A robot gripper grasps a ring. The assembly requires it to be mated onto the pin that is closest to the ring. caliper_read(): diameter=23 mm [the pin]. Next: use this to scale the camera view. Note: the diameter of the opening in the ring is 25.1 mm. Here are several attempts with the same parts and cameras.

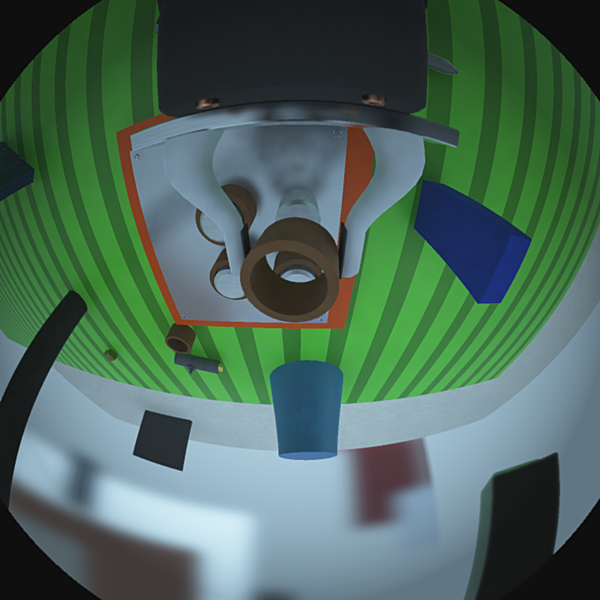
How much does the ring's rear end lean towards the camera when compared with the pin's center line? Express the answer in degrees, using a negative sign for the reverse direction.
+1
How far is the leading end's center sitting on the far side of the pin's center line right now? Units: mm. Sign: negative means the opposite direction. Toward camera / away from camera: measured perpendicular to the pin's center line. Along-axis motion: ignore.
+2
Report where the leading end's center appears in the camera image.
(296, 255)
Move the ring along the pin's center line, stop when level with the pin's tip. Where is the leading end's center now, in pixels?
(297, 226)

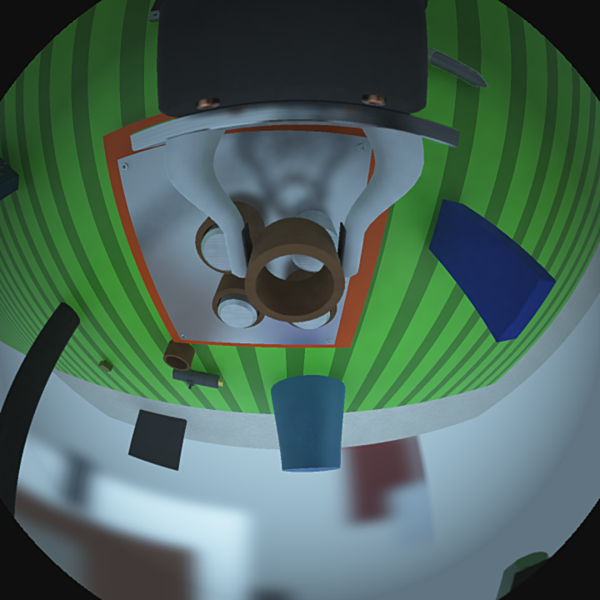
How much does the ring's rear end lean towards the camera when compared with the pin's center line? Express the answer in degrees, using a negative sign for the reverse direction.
-1
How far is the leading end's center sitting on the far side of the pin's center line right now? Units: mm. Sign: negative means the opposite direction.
-5
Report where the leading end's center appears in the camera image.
(294, 255)
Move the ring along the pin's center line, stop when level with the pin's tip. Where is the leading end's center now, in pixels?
(294, 243)
